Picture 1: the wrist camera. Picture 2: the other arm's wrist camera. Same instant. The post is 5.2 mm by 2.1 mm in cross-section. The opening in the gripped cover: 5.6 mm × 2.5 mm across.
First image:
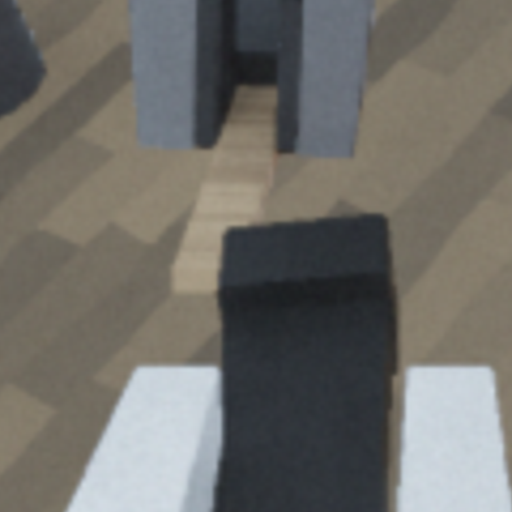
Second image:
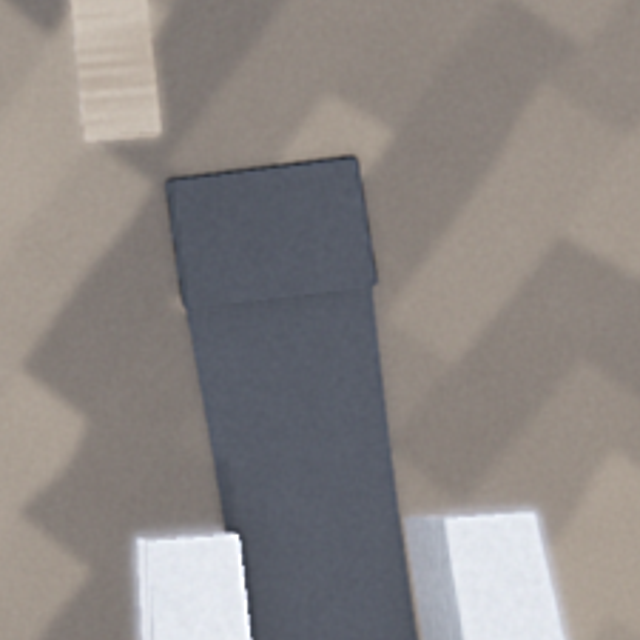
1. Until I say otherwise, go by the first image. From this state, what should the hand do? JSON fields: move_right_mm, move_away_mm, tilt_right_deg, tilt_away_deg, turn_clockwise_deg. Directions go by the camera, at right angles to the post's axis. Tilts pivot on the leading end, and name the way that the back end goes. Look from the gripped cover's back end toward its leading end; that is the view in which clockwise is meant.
{"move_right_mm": -7.4, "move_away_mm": 4.4, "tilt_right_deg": -5, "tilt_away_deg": -9, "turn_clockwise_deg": 6}
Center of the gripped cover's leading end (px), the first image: (311, 268)
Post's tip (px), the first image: (207, 280)
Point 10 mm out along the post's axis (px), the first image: (189, 336)
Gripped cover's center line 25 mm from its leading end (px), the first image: (302, 486)
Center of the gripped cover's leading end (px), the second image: (256, 165)
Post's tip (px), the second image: (122, 136)
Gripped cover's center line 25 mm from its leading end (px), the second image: (316, 568)
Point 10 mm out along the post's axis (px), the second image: (137, 287)
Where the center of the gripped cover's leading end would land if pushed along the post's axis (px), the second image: (250, 119)
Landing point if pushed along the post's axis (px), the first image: (314, 252)
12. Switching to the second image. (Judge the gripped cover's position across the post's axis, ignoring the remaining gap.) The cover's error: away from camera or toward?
Toward the camera.
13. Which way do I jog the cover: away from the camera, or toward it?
away
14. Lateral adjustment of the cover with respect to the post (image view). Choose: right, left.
Left
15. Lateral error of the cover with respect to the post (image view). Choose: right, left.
Right
